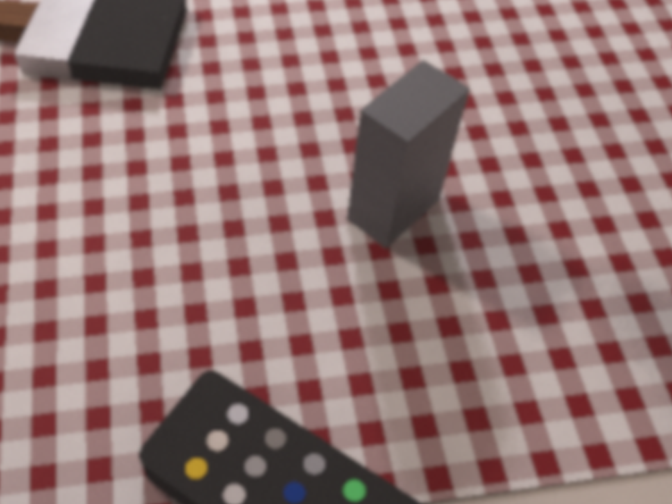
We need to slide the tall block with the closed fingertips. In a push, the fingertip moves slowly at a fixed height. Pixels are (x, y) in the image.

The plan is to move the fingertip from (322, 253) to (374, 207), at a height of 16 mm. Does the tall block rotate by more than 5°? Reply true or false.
false
